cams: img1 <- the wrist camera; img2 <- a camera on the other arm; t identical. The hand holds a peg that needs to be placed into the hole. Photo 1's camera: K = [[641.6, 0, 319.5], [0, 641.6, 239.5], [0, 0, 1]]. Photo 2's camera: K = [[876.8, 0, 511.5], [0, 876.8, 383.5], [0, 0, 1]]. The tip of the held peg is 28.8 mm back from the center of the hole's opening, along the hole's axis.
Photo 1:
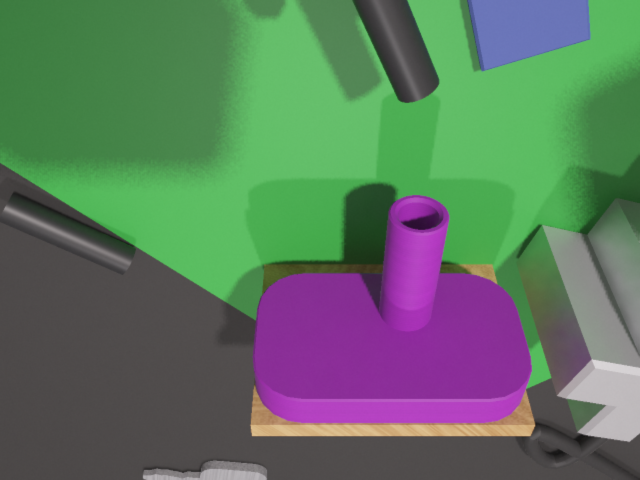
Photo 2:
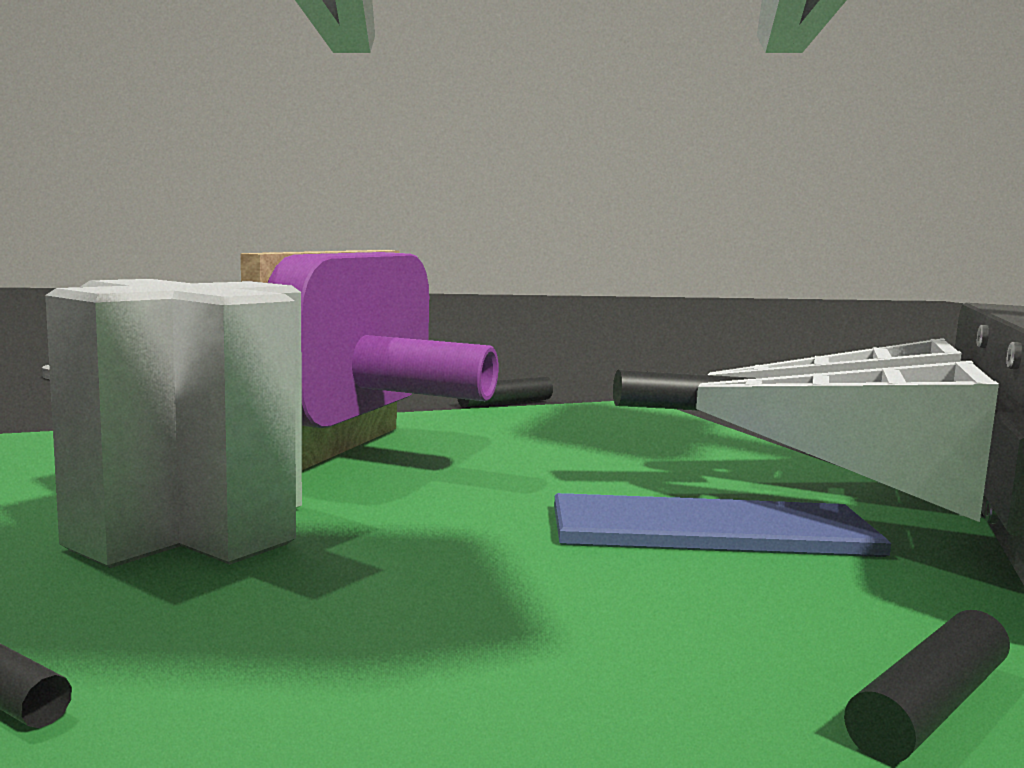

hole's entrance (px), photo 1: (419, 213)
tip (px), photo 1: (418, 88)
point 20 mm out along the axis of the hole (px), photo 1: (430, 132)
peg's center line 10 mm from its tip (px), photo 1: (397, 40)
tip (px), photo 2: (617, 387)
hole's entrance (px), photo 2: (489, 373)
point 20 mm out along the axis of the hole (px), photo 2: (575, 381)
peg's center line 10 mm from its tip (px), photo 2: (661, 390)
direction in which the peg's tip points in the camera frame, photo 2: [-0.99, -0.06, -0.13]
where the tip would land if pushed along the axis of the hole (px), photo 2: (494, 375)
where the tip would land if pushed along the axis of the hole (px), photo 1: (403, 210)
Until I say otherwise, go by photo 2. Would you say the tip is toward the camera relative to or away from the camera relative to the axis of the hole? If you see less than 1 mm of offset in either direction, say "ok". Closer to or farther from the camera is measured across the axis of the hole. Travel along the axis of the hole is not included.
away
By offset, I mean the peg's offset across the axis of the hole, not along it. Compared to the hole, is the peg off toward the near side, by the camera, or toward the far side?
Toward the far side, 3 mm.
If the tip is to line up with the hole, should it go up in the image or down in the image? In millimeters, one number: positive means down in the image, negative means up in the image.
0
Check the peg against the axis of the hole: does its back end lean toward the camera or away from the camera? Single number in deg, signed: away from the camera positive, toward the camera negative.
26
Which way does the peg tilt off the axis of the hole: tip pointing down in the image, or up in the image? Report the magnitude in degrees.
down, 2 deg
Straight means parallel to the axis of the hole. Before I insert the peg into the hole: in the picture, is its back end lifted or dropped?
Lifted
